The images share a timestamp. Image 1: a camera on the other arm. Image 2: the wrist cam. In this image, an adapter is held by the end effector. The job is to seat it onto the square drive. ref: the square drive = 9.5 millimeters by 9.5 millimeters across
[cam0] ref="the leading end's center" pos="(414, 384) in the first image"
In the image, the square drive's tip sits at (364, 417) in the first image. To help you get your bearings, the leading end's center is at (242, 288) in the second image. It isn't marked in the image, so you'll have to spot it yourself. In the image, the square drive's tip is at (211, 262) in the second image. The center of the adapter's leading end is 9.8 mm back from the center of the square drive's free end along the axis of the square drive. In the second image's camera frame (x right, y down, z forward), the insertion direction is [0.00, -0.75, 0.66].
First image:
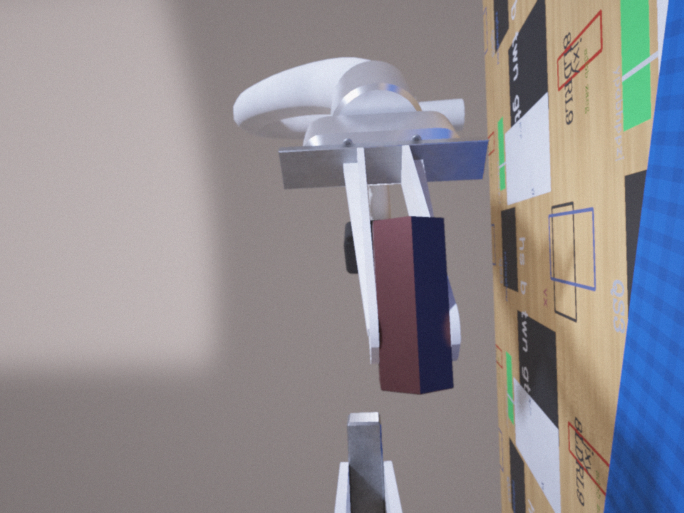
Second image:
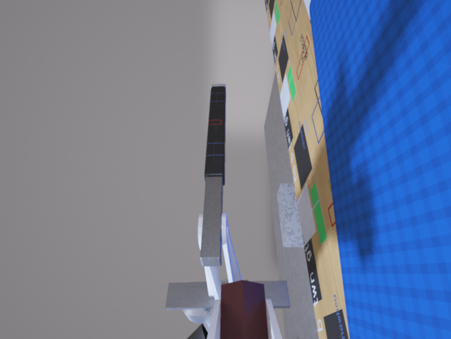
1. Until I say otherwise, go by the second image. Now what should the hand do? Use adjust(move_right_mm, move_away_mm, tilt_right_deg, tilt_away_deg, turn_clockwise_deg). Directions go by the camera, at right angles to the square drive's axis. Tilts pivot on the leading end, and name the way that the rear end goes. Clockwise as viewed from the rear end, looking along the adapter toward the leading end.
adjust(-14.5, -4.6, 0, 0, 1)
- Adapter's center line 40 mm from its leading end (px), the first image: (407, 239)
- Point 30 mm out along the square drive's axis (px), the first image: (359, 311)
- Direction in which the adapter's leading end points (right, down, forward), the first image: [0.04, 1.00, -0.07]
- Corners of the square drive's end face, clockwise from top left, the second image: (201, 259), (219, 259), (220, 266), (203, 266)
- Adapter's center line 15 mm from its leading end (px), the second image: (243, 325)
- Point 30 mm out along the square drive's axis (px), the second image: (207, 337)
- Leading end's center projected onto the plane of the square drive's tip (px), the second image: (241, 267)
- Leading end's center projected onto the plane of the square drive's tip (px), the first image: (416, 421)
